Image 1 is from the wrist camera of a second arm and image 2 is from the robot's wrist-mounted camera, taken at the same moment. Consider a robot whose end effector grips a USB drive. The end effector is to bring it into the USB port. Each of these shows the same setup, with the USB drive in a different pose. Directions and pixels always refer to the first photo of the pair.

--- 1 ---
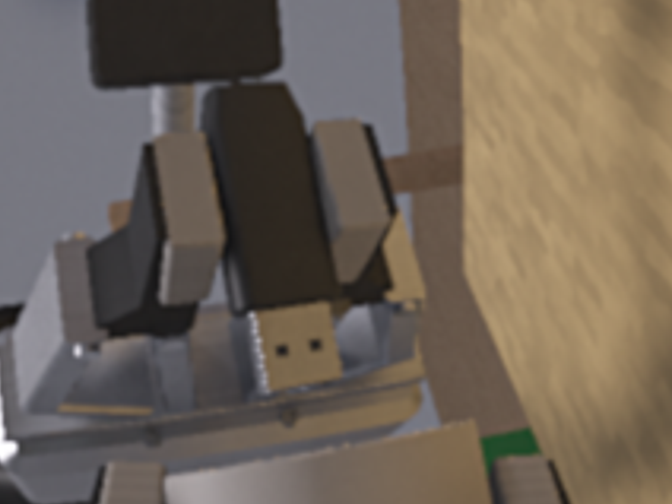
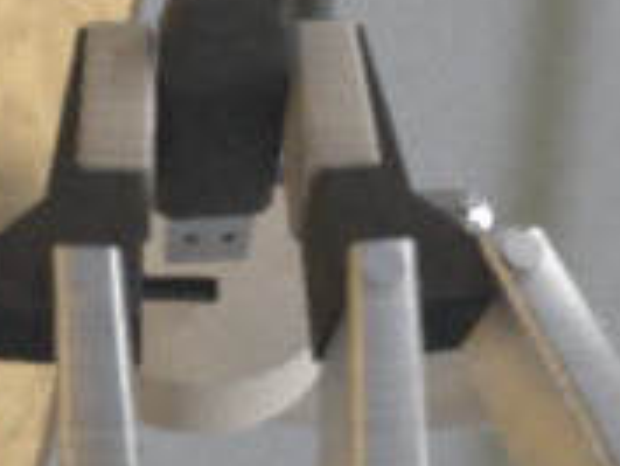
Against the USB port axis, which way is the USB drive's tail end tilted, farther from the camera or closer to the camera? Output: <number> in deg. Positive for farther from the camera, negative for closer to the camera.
-3
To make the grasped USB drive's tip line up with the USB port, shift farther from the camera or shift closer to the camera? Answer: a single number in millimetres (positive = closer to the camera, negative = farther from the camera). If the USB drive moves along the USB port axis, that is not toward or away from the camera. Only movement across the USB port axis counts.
-0.7

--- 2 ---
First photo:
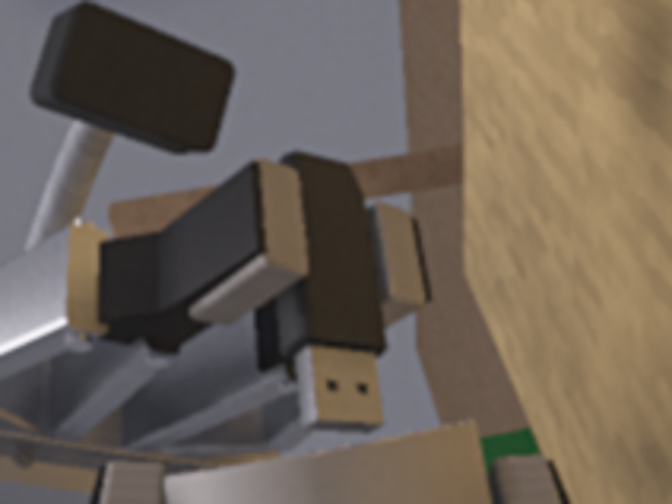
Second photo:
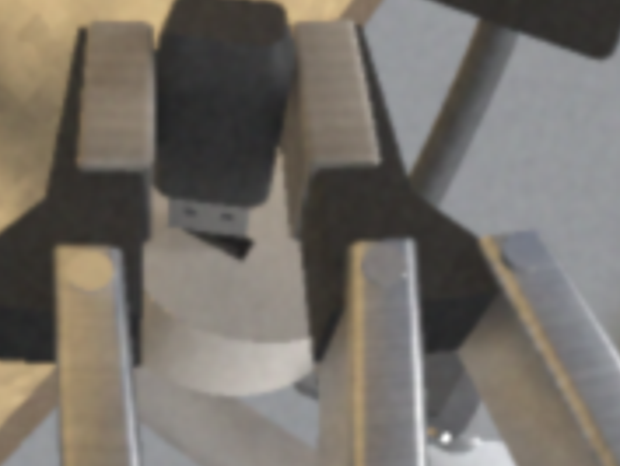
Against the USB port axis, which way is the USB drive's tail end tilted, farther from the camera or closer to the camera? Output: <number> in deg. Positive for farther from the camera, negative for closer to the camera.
16
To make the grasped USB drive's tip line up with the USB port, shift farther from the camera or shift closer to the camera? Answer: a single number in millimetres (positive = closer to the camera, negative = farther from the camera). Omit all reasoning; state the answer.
1.0

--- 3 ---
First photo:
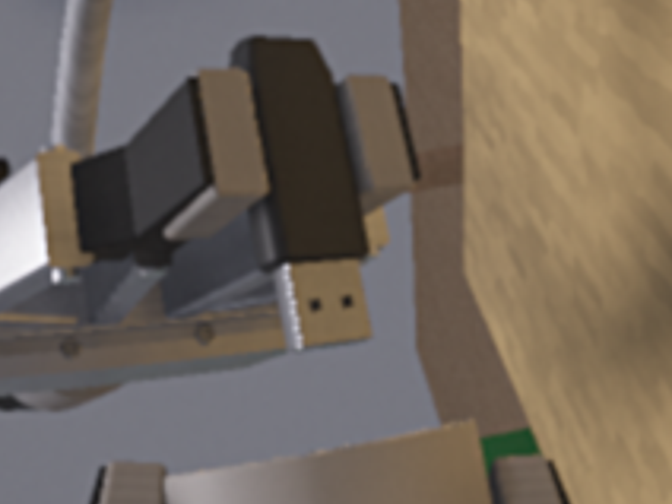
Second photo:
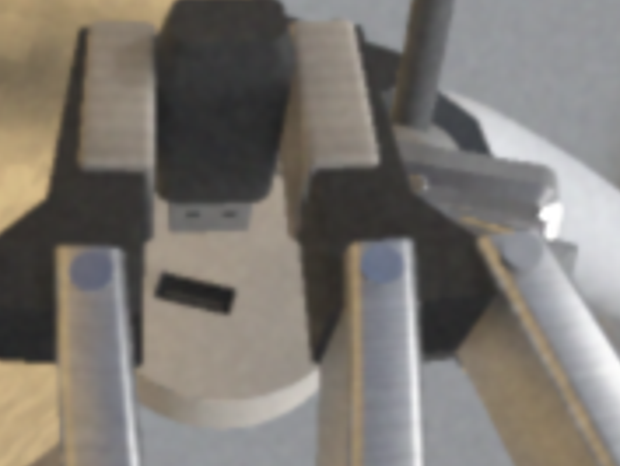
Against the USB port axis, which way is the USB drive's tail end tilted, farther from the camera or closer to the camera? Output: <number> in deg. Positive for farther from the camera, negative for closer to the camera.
-1
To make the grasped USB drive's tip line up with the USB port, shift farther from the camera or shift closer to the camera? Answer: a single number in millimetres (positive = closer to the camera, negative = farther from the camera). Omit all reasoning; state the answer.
-6.1

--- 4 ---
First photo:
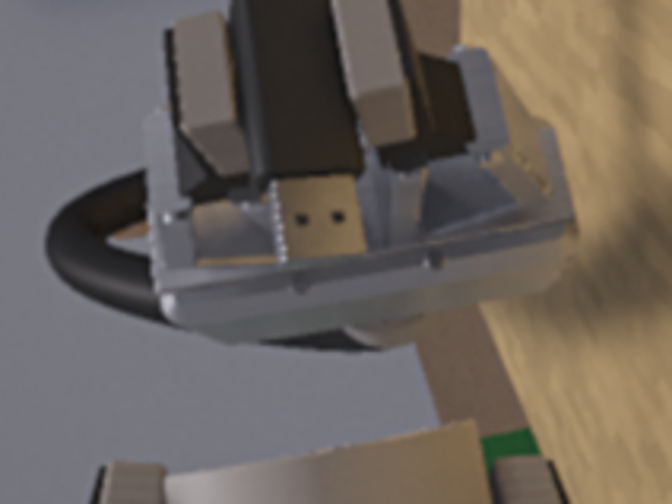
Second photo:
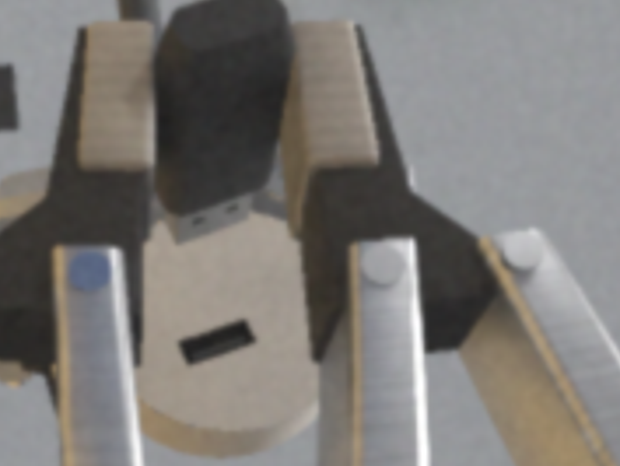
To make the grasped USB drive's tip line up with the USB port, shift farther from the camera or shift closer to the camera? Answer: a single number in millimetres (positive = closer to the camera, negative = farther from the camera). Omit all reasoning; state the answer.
-9.7
